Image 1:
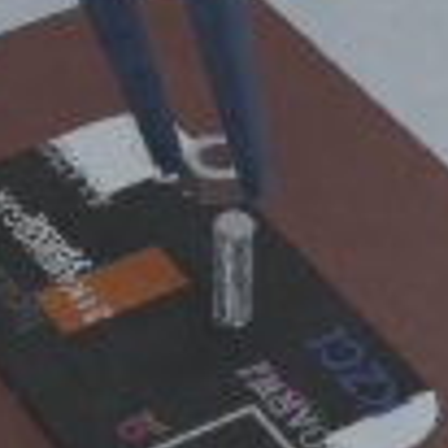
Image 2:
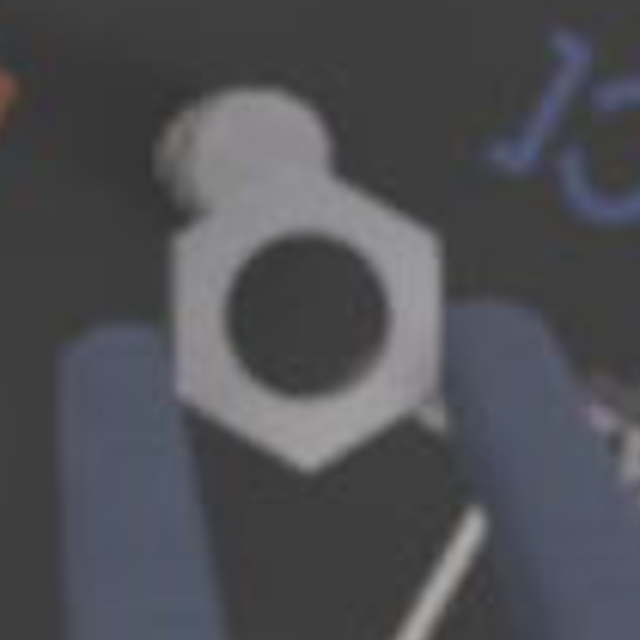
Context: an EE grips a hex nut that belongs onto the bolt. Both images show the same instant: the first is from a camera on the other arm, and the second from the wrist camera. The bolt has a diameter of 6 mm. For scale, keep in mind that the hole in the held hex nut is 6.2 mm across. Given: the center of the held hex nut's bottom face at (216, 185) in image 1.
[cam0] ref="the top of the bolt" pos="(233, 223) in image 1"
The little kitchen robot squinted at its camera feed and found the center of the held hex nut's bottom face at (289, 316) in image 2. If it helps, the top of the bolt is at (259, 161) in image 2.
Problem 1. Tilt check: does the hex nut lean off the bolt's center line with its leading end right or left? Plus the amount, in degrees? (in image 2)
Left, 2°

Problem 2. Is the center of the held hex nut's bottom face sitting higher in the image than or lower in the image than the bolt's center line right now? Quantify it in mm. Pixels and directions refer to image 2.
Lower, 5.8 mm

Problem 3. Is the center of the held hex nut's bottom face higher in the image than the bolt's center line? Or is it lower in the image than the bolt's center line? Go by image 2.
Lower
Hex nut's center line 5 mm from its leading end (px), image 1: (219, 157)
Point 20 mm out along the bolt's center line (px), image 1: (236, 116)
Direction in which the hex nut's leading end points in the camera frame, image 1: [-0.01, 0.70, 0.71]
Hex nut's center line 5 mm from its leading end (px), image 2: (307, 316)
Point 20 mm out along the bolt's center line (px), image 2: (310, 163)
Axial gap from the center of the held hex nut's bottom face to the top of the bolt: 11.6 mm
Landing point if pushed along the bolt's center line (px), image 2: (261, 303)
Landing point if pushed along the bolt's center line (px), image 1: (216, 245)
